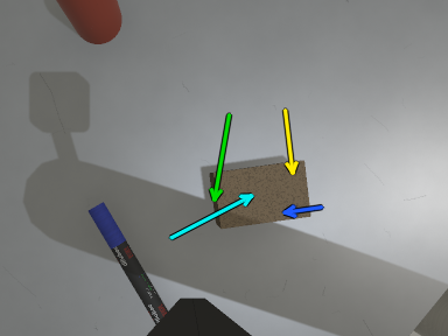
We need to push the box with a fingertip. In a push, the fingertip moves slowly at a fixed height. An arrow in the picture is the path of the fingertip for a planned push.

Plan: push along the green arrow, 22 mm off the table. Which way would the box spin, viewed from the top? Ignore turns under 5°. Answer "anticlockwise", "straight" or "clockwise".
anticlockwise
